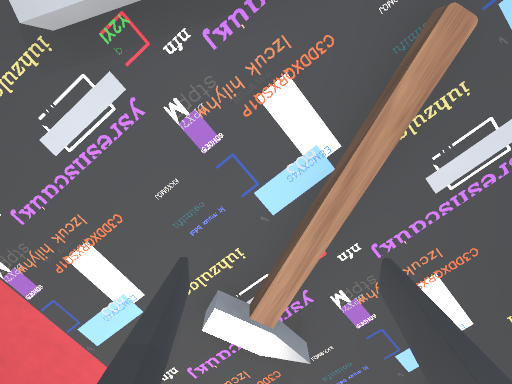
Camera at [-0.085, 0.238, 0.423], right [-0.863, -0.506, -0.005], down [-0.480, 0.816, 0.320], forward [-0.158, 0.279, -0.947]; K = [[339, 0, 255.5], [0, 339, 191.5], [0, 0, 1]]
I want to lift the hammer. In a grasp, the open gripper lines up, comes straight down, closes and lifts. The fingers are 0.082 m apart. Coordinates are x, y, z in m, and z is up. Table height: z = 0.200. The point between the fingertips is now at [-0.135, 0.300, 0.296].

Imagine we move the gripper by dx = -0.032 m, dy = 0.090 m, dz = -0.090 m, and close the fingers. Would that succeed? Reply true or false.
true
